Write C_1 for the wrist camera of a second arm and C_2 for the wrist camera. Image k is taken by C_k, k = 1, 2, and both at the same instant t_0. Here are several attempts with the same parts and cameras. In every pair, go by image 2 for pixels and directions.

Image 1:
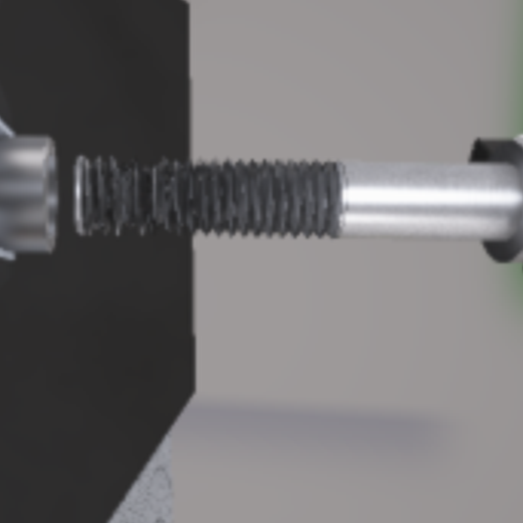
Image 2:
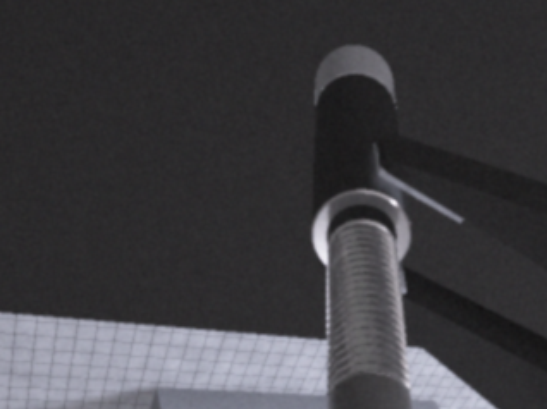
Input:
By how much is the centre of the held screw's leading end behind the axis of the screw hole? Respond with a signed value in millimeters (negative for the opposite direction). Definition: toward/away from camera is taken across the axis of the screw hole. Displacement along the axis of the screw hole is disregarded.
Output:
0

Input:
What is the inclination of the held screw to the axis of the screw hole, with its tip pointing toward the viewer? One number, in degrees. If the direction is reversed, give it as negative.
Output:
0.0
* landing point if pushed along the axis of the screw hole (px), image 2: x=361, y=237
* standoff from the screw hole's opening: 5 mm

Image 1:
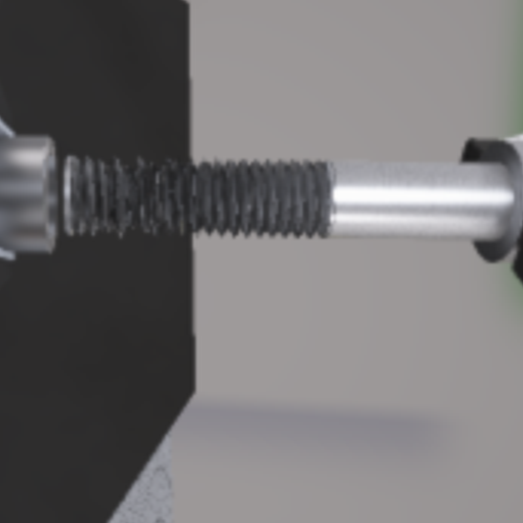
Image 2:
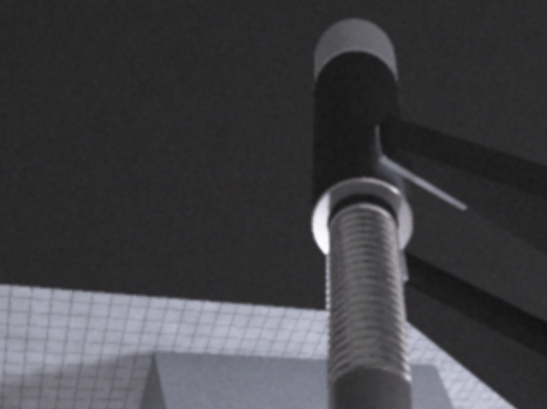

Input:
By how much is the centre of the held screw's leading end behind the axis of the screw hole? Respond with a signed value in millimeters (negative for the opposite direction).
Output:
0

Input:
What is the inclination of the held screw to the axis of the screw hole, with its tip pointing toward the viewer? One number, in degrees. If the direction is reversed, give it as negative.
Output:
0.0
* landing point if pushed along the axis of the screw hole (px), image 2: x=362, y=225
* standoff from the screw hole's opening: 3 mm

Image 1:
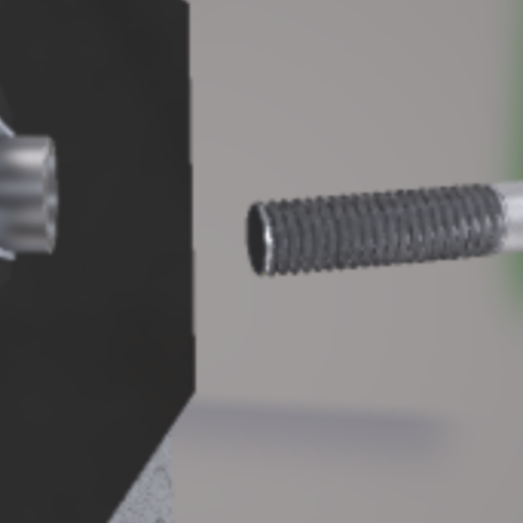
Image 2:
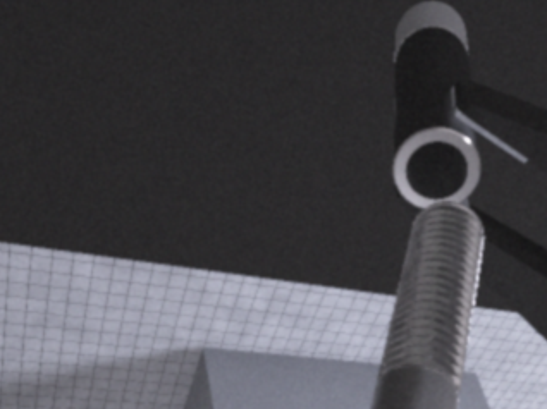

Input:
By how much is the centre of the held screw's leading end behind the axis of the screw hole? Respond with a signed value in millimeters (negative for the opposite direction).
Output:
-9

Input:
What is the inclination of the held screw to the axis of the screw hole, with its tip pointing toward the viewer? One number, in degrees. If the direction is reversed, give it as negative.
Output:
+1.0
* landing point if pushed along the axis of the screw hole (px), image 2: x=443, y=138
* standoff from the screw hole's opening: 41 mm

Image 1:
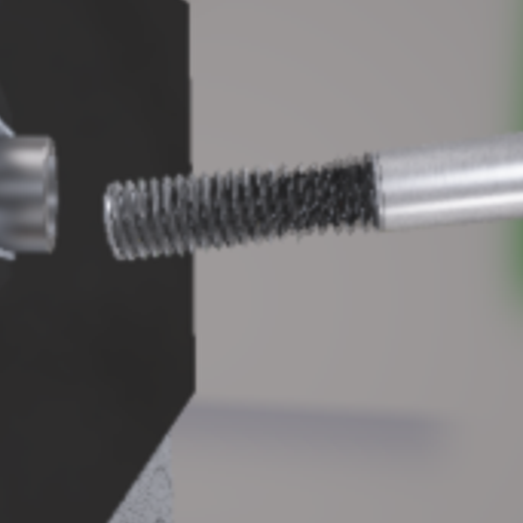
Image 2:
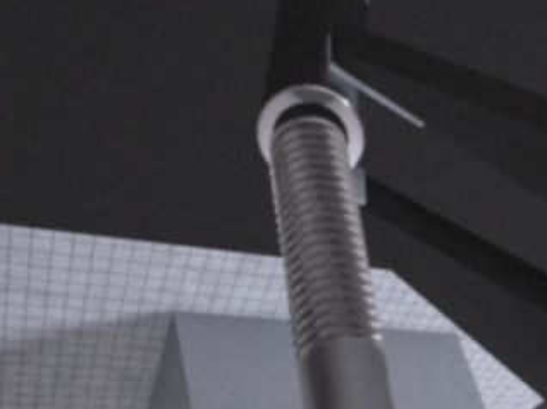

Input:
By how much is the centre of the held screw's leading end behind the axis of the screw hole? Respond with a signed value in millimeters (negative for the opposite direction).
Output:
-6

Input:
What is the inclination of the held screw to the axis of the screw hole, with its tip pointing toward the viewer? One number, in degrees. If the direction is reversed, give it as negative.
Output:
+11.4
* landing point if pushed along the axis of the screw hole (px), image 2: x=310, y=113
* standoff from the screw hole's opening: 12 mm

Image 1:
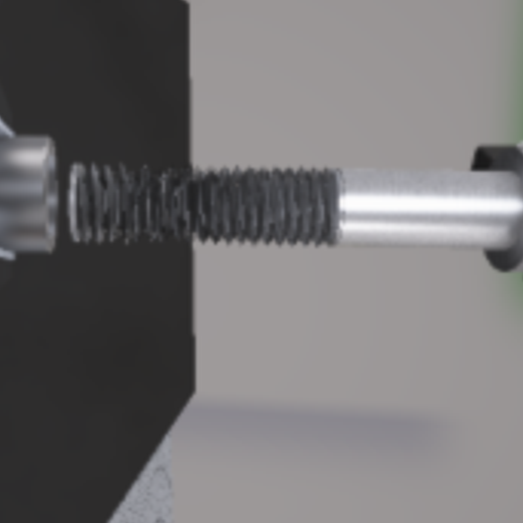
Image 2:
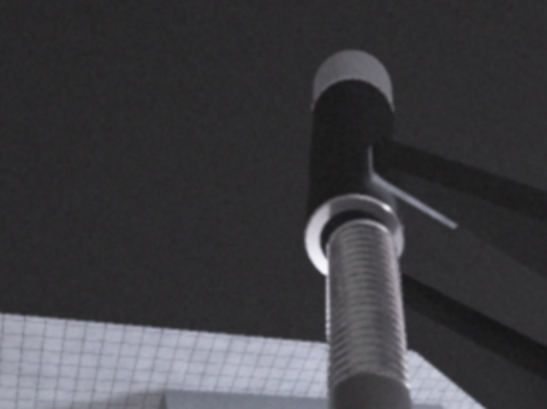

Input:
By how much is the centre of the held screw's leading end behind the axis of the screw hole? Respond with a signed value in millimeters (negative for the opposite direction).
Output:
-1

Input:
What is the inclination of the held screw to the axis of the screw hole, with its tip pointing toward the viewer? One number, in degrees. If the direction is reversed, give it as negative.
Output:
+0.2
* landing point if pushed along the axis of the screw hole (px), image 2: x=361, y=239
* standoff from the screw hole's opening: 4 mm

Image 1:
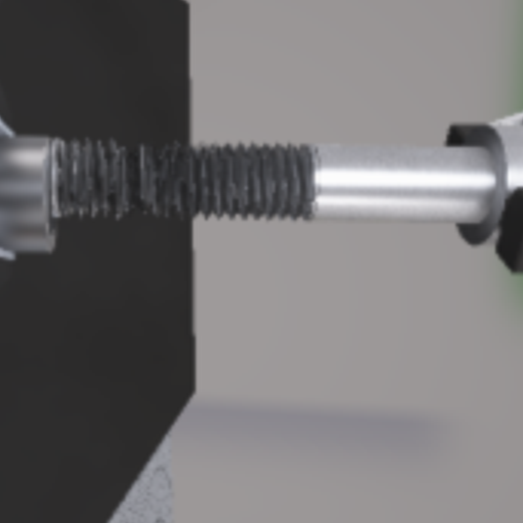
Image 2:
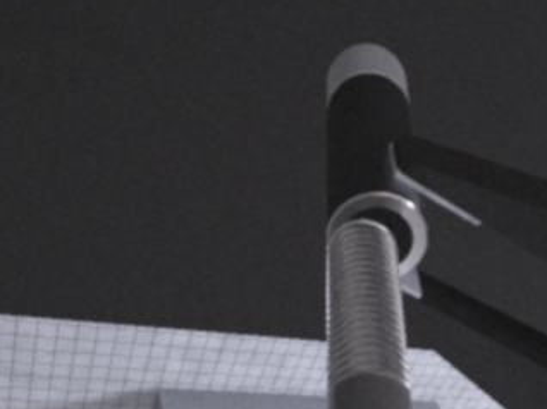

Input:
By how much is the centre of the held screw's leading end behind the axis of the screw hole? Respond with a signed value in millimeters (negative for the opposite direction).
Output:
+2

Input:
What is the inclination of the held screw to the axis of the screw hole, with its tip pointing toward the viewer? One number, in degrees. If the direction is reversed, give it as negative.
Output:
0.0
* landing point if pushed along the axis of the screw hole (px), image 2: x=362, y=249
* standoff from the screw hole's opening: 0 mm
